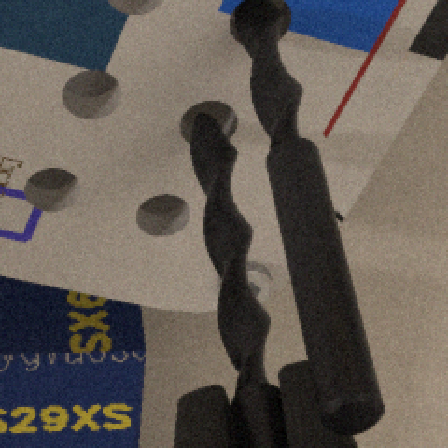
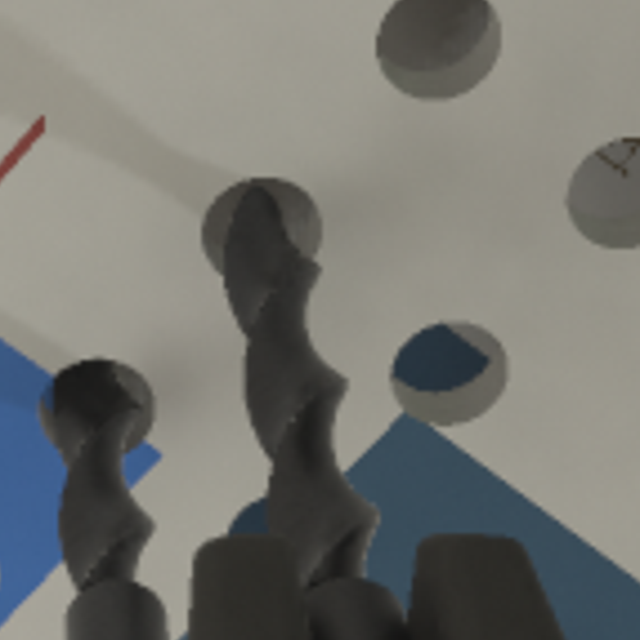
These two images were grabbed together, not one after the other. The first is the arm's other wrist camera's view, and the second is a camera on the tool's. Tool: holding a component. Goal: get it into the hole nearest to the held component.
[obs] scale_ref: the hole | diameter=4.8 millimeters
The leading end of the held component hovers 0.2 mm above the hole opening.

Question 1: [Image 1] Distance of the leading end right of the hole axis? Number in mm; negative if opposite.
0.0
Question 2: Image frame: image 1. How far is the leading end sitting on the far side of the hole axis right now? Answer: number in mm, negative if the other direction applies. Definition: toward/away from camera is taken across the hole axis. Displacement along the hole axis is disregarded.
0.3
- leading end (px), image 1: [209, 128]
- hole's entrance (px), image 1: [208, 124]
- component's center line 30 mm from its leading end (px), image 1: [258, 401]
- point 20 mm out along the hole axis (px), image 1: [239, 295]
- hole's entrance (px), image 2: [261, 232]
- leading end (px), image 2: [263, 227]
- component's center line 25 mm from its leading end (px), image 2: [329, 547]
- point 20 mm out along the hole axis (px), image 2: [312, 478]
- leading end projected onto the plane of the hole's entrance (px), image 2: [262, 226]
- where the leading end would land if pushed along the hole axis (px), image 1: [209, 127]
